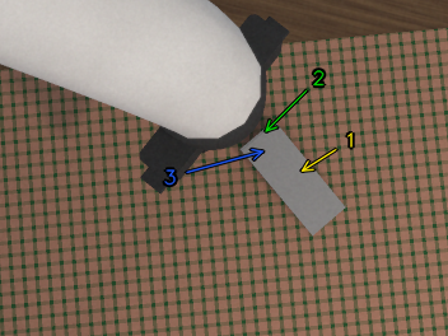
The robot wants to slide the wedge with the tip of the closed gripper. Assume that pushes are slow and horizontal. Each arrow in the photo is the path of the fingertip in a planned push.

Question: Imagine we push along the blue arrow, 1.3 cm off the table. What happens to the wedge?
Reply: It slides, and turns clockwise by about 25° (seen from above).
